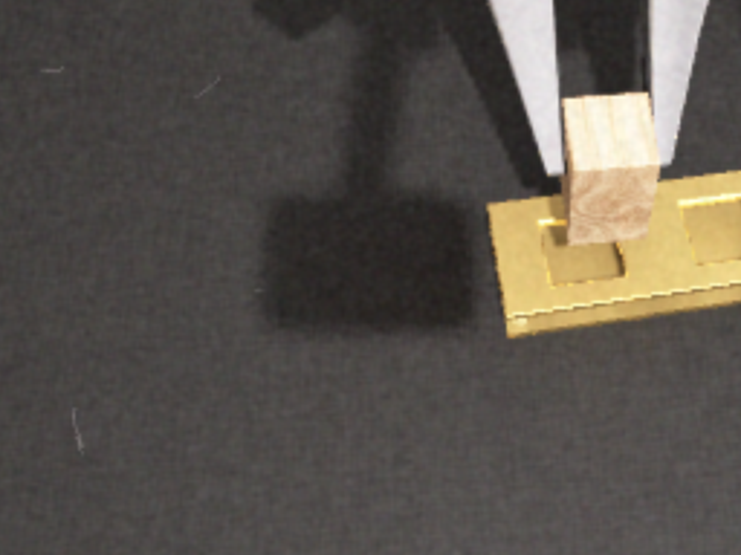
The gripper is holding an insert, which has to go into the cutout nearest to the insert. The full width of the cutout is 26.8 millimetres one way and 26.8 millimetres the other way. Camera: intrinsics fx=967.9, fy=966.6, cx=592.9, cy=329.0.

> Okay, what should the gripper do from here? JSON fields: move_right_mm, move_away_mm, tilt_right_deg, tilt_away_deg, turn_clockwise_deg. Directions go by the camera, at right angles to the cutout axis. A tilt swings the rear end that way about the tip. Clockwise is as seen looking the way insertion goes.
{"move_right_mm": -6.2, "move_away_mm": -3.1, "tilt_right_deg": -1, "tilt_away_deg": 4, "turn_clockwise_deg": -4}
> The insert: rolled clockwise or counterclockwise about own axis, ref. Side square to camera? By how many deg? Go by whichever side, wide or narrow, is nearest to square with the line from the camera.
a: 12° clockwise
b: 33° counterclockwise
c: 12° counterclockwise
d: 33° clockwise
c
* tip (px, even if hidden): (602, 209)
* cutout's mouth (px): (582, 247)
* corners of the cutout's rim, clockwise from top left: (539, 222), (612, 212), (626, 274), (552, 284)
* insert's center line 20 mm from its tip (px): (606, 177)
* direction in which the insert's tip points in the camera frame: [-0.05, 0.41, 0.91]
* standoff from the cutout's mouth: 19.9 mm
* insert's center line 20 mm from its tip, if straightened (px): (605, 173)
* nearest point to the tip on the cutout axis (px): (584, 216)
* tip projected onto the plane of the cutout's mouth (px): (600, 241)
